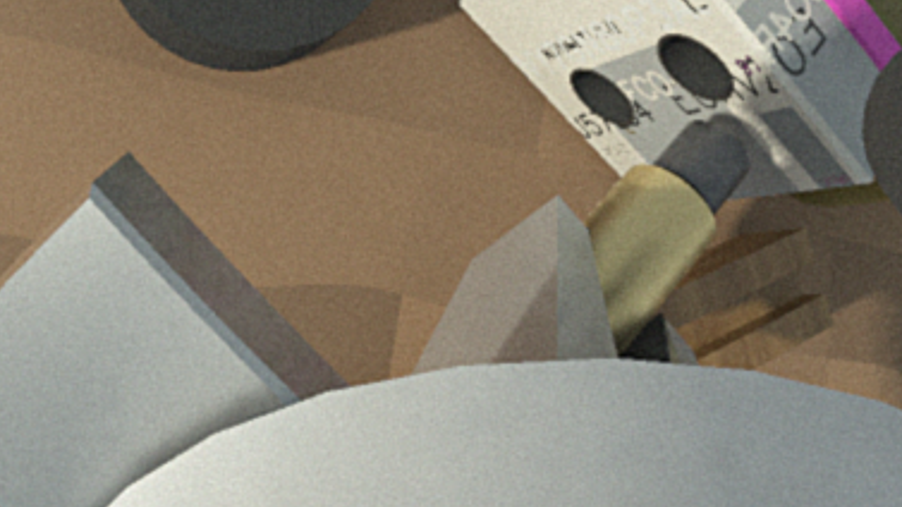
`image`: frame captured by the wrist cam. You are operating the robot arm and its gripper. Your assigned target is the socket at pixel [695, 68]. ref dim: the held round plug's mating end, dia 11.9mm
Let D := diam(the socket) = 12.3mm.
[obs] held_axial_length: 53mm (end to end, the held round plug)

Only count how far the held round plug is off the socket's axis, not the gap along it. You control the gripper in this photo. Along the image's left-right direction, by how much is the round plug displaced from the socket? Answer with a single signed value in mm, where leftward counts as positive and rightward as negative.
-10 mm

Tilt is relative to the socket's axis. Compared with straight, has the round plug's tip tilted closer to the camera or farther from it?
Farther from the camera.

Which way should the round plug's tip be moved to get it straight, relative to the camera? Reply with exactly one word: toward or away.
toward

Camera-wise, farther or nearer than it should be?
Farther

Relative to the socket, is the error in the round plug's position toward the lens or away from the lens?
Away from the lens

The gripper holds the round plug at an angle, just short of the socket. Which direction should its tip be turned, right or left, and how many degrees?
Left, 3 degrees

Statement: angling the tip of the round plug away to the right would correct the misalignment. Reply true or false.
false
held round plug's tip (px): (722, 142)
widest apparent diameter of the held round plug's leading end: 55 px
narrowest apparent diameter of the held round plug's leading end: 29 px
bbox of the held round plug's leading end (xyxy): [700, 121, 745, 162]
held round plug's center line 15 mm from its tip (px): (666, 209)
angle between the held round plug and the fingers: 51°
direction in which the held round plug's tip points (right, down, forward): [0.60, -0.67, 0.43]
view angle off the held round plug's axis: 58°
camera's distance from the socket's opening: 16.3 cm
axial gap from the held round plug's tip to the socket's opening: 0.5 cm
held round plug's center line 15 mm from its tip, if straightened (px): (668, 214)
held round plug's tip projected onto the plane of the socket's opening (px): (739, 119)
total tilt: 4°
